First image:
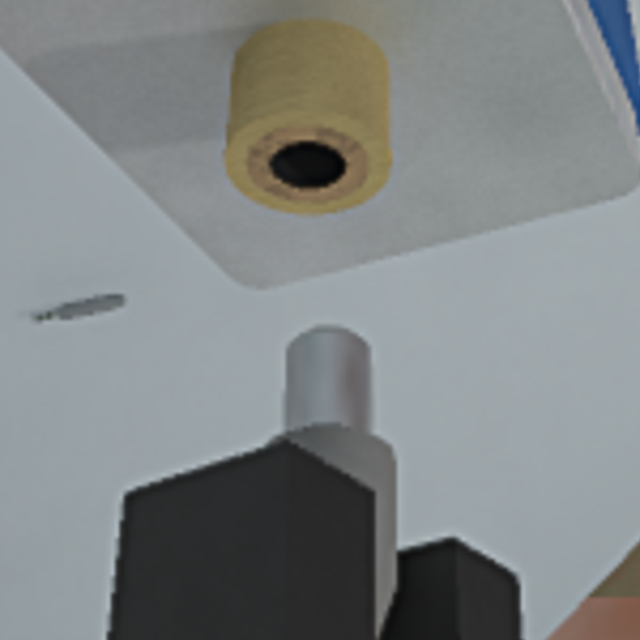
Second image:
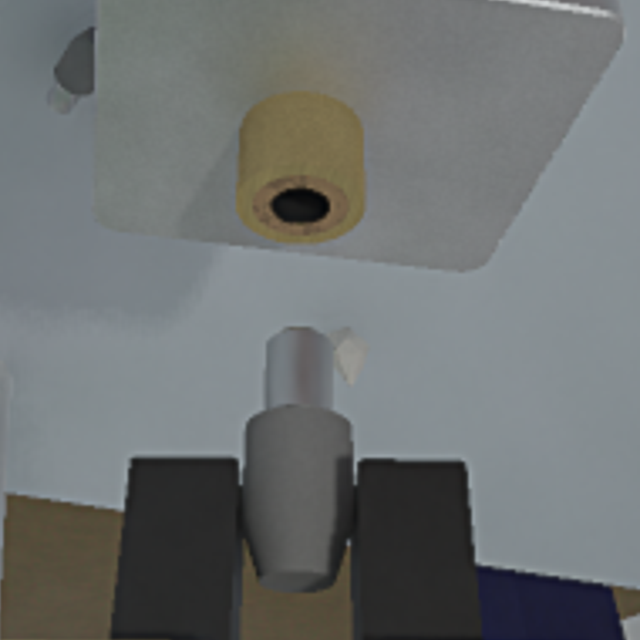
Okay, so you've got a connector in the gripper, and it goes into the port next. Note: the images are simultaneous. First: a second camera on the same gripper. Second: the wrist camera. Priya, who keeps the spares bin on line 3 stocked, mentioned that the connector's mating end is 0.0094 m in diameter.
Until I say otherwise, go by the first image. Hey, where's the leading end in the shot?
[329, 340]
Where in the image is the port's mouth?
[308, 165]
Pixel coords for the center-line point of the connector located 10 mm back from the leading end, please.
[328, 422]
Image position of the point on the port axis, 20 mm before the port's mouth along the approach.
[303, 302]
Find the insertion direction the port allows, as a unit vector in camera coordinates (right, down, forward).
[0.01, -0.83, 0.56]
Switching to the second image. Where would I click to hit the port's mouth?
[300, 206]
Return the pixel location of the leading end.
[299, 338]
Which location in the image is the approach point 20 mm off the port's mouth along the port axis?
[299, 313]
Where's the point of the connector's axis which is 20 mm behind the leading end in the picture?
[298, 472]
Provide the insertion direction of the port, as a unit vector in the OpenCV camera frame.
[0.01, -0.83, 0.56]
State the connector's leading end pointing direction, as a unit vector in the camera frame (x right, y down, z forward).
[0.01, -0.83, 0.56]
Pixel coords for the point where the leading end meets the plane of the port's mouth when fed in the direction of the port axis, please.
[301, 192]
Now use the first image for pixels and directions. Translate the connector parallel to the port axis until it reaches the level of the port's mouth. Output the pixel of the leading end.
[332, 155]
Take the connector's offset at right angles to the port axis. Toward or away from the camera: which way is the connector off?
Toward the camera
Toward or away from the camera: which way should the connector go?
Away from the camera
